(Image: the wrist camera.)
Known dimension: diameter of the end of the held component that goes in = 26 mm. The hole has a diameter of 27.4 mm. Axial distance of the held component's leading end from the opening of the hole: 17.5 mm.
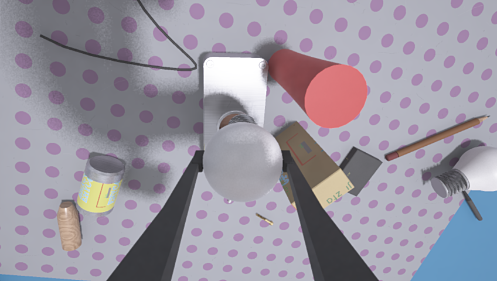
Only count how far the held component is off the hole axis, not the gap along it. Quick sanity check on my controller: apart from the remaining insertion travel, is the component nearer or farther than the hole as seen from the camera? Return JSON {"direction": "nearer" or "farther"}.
{"direction": "nearer"}

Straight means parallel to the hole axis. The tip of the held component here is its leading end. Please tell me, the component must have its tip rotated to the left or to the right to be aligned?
To the left.

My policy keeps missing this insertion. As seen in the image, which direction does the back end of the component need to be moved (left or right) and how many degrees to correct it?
Right, 8.0 degrees

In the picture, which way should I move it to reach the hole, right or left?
left
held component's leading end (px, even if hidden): (242, 128)
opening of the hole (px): (234, 128)
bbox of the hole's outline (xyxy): [219, 113, 249, 142]
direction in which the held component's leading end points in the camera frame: [0.00, -0.41, 0.91]
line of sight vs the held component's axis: 22.2°
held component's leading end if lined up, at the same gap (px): (237, 136)
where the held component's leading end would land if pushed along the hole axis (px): (239, 120)
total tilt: 8.3°
